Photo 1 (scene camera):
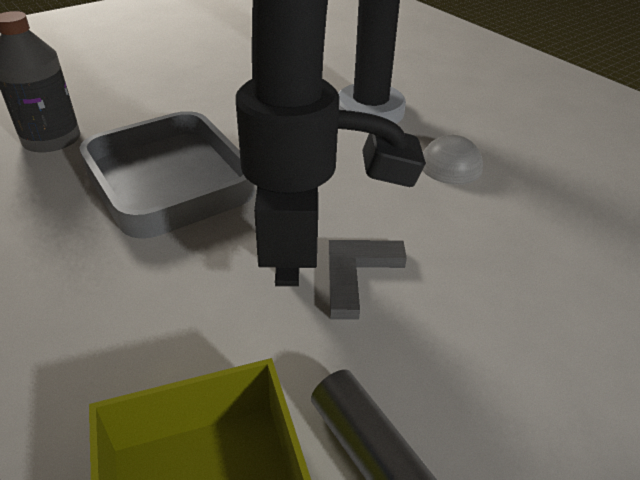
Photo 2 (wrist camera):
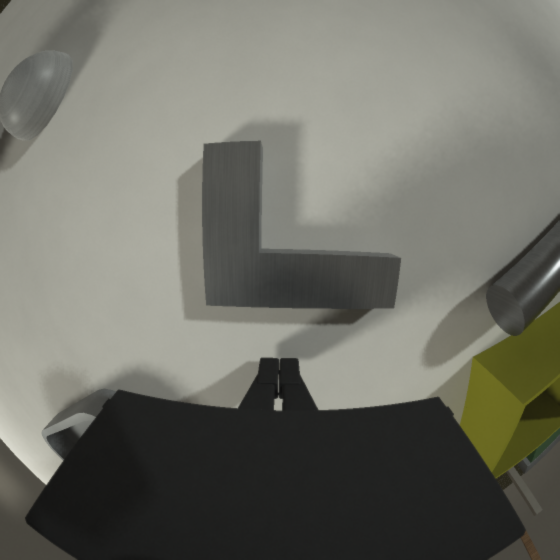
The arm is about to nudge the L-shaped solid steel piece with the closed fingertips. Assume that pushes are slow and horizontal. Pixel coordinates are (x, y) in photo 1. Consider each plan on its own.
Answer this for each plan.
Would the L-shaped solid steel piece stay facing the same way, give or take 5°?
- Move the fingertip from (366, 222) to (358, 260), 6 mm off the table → Yes
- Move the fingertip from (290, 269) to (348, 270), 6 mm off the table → Yes
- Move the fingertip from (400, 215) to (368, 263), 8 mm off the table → No
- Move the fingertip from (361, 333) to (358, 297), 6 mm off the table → Yes
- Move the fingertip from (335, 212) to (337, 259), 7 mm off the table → No
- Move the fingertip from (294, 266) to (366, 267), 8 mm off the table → Yes
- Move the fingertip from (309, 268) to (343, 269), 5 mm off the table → Yes
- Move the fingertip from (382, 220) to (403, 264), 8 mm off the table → No
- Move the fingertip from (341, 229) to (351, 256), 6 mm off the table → Yes
